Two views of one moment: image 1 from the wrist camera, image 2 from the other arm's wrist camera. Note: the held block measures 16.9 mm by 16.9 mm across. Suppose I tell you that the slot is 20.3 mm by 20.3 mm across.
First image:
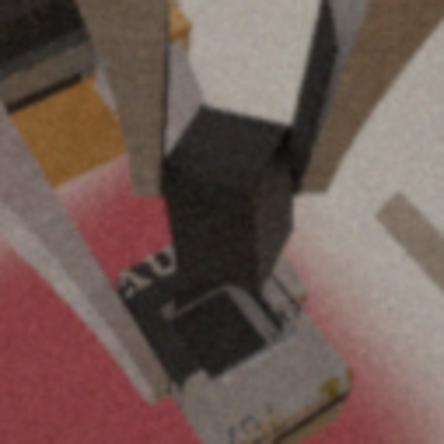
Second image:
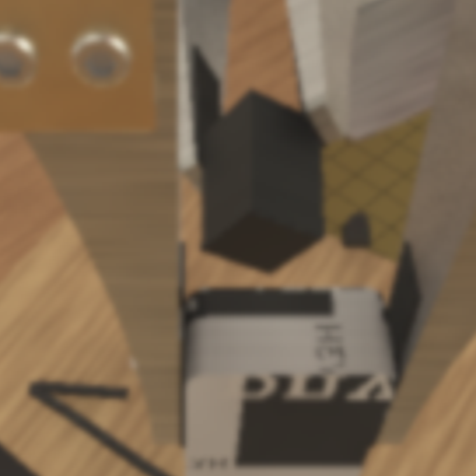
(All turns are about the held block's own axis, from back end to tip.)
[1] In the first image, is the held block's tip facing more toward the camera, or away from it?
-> Away
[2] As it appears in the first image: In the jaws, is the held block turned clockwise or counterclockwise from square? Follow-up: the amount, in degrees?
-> Clockwise, 28 deg
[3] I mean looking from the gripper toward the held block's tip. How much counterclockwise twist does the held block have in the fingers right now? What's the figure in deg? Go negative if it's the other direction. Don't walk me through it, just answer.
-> -28
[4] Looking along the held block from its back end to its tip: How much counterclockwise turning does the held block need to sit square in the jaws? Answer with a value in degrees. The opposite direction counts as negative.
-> 28
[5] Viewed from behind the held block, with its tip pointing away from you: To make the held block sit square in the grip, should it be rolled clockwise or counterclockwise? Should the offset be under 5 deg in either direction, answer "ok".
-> Counterclockwise
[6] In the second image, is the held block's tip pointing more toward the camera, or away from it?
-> Toward
